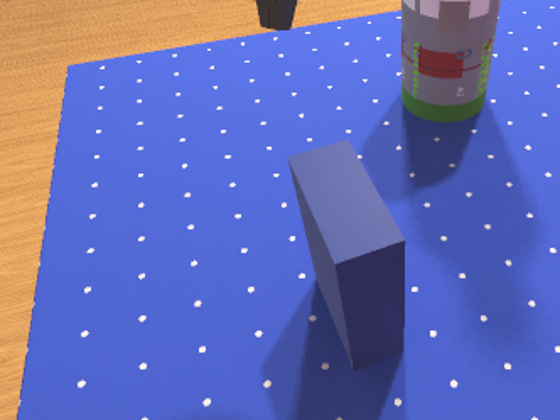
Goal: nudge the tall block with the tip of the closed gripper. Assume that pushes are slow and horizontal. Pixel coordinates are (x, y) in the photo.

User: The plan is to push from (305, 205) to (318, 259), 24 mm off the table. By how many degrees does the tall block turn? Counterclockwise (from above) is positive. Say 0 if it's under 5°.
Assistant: 7

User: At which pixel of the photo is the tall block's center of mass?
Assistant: (351, 263)

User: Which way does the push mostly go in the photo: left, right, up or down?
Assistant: down
